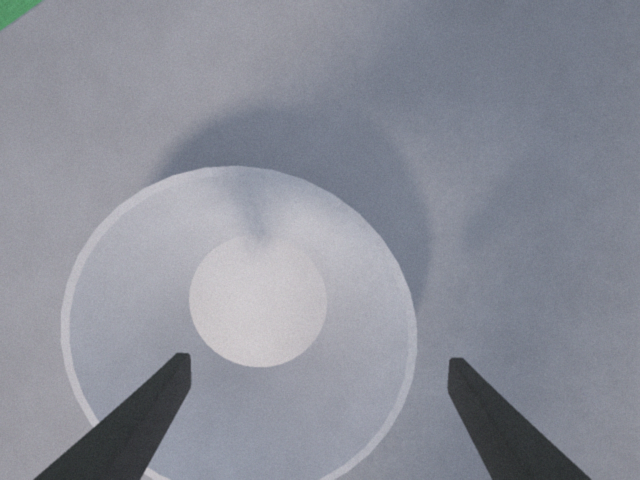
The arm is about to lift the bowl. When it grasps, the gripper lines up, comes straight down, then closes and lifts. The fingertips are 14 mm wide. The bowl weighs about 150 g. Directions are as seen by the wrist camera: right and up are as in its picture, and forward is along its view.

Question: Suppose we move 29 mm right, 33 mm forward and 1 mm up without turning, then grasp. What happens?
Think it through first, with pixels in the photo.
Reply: Open fingertips: [279, 344] and [493, 348]
Their height above the table: 45 mm
Way in: clear.
The fingers overlap it by 15 mm from their tips.
Width at the pads: 11 mm
Once gripped, the pads press on it about 15° from head-on.
Weight: about 150 g
Center of mass: [251, 317], 66 mm horizontally from the middle of where it's gripped
That's more twist than the pads can resist.
Answer: It swings in the fingers, since they grip too far from its center of mass.

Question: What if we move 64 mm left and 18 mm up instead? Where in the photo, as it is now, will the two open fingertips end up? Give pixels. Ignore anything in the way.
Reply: [17, 321] and [274, 325]

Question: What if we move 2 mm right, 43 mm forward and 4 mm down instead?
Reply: [220, 351] and [425, 355]

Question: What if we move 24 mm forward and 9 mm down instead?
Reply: [207, 373] and [432, 377]

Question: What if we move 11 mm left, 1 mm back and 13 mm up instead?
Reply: [160, 333] and [418, 338]

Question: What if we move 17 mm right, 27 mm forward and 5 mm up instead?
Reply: [248, 339] and [470, 343]

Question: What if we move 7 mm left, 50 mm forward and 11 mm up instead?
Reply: [205, 317] and [403, 320]
